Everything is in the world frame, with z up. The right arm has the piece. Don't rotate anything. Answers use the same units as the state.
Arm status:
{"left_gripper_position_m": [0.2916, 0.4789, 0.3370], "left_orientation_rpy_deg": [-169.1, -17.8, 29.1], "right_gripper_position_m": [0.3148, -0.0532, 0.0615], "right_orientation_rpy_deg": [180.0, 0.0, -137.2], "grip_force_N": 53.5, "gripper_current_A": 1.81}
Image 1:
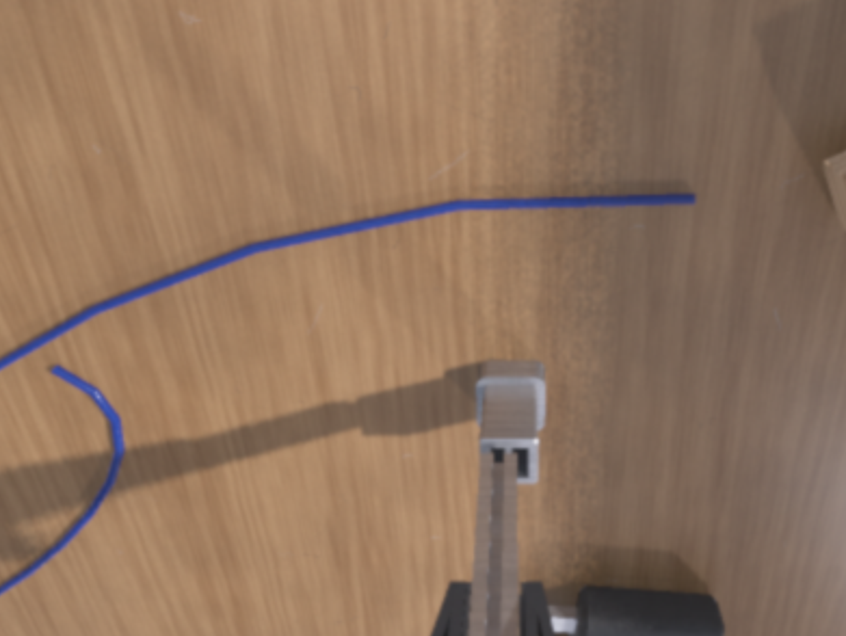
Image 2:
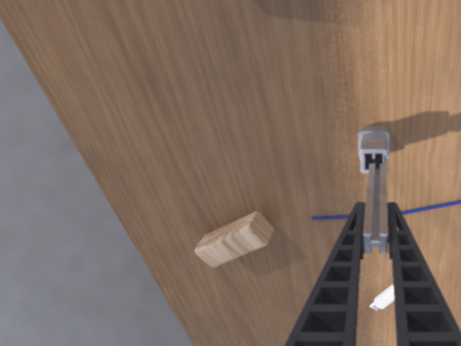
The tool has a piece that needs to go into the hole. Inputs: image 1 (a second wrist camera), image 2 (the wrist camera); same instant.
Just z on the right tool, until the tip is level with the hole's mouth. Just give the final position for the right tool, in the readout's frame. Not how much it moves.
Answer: [0.3148, -0.0532, 0.0579]
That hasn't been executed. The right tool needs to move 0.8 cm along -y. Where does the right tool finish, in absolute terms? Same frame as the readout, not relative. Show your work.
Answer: Now at [0.3148, -0.0532, 0.0615]
Move by [0.0000, -0.0080, 0.0000]
x: 0.3148 + 0.0000 = 0.3148
y: -0.0532 - 0.0080 = -0.0612
z: 0.0615 + 0.0000 = 0.0615
=> [0.3148, -0.0612, 0.0615]
